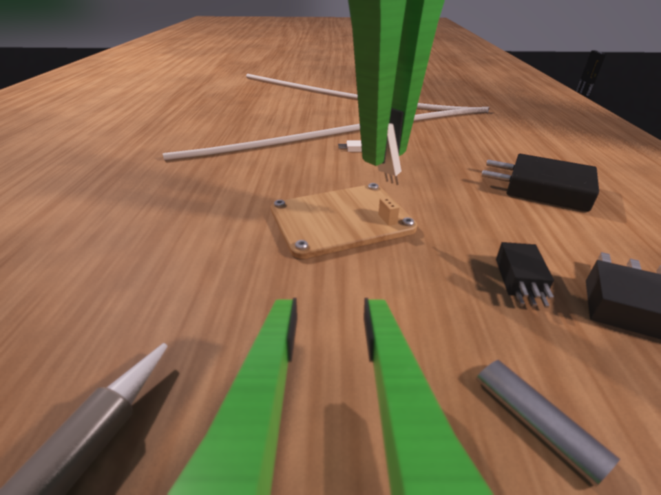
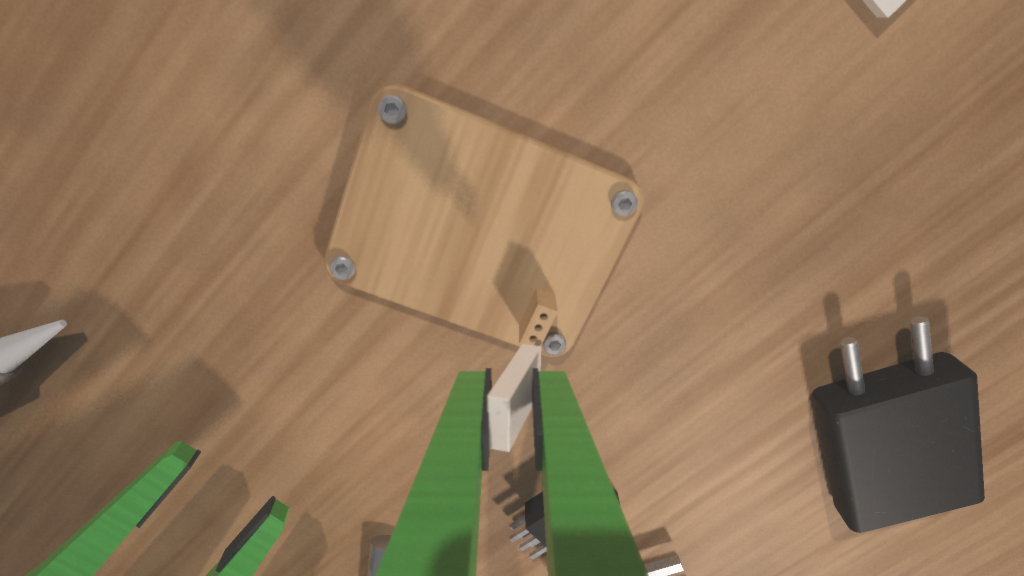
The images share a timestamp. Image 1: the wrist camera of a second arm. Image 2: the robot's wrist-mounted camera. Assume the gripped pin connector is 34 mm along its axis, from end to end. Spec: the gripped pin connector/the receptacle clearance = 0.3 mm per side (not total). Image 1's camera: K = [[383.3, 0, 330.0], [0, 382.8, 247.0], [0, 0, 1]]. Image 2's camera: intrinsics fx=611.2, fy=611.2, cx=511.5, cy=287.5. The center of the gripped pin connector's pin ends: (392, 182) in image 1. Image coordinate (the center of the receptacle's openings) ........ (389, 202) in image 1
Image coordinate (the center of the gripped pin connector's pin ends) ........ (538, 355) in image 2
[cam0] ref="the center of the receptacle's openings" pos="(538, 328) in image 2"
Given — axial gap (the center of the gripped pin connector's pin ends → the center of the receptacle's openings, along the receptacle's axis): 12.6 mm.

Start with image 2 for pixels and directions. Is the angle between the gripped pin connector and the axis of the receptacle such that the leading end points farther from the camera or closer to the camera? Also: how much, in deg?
Farther, 8°
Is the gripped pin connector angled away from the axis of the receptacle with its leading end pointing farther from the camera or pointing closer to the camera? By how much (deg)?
Farther, 8°
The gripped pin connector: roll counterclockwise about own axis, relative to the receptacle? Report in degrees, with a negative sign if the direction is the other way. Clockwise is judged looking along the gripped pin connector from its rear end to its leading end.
+22
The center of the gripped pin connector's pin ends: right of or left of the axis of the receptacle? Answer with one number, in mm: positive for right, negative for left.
0
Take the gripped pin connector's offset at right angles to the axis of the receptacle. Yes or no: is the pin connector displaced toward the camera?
No
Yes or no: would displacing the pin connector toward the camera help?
Yes
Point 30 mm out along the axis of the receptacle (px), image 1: (395, 150)
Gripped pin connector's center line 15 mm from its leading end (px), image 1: (387, 158)
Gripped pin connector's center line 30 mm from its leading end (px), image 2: (503, 415)
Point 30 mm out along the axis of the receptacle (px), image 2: (543, 394)
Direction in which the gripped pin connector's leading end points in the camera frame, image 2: [0.27, -0.30, 0.92]
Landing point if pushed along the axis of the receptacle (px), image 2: (536, 330)
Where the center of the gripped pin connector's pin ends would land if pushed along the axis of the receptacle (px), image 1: (389, 203)
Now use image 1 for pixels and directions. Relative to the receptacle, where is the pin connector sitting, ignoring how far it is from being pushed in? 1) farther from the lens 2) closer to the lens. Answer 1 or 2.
2
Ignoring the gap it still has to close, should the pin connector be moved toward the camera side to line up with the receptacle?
No
